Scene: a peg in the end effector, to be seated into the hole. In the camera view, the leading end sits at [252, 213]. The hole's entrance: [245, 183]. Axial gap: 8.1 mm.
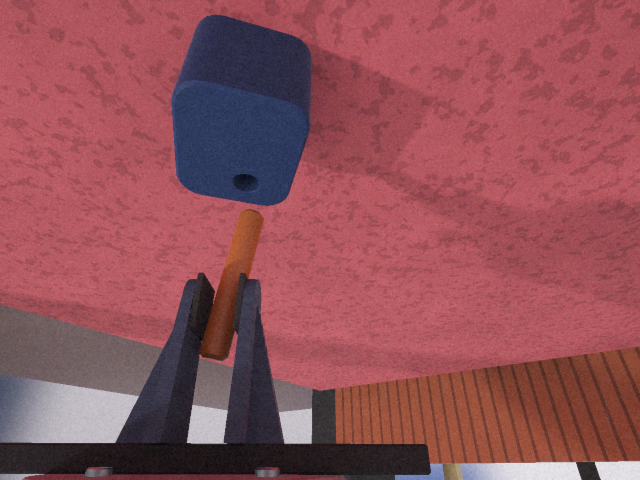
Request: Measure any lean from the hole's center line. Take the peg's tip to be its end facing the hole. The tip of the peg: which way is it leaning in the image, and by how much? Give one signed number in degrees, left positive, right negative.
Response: -7°
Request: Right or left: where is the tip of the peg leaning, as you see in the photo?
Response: right
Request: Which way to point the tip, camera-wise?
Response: Away from the camera.
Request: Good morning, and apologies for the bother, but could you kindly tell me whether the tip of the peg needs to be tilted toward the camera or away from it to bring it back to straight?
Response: Away
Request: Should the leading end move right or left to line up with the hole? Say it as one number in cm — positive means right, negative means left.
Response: -0.35
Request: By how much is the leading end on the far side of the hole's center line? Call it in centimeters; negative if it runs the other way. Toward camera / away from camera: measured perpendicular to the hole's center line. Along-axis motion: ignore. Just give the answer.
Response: 0.49
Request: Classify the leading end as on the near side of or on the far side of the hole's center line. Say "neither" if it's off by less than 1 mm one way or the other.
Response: far side
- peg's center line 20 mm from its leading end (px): [237, 270]
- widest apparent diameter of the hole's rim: 27 px
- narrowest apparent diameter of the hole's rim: 17 px
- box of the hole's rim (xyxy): [232, 174, 259, 192]
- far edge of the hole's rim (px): [244, 192]
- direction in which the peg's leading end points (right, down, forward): [0.17, -0.90, 0.40]
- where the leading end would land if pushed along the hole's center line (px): [255, 194]
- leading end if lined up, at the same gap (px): [243, 202]
